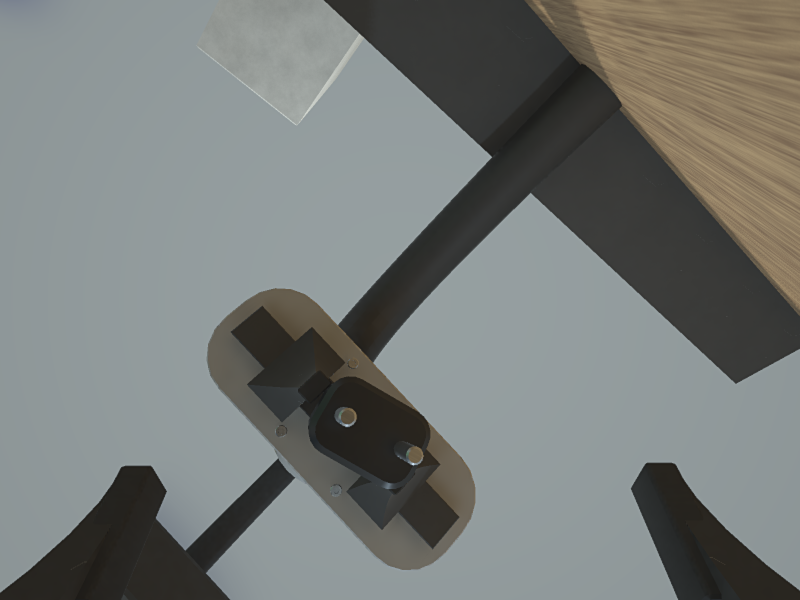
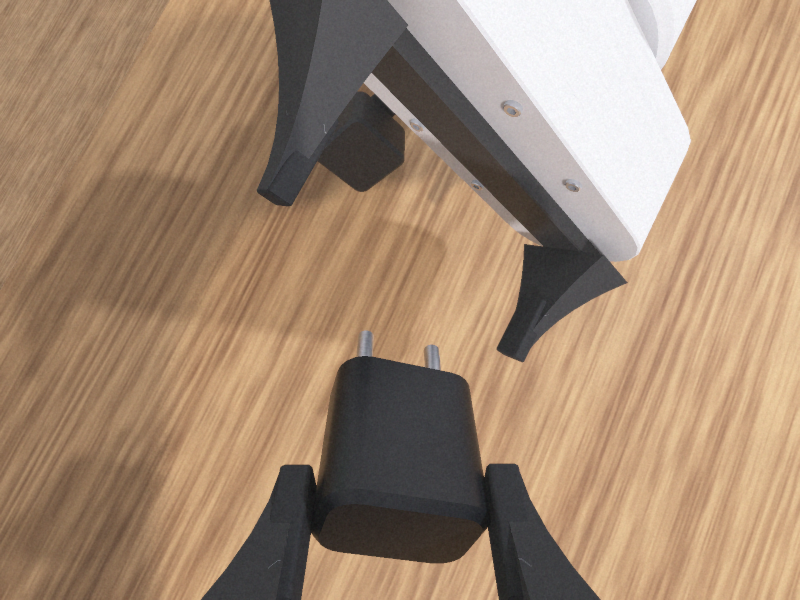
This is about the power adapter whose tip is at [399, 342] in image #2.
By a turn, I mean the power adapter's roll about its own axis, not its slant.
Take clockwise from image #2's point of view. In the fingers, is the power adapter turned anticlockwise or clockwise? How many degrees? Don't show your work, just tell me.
16.5° clockwise
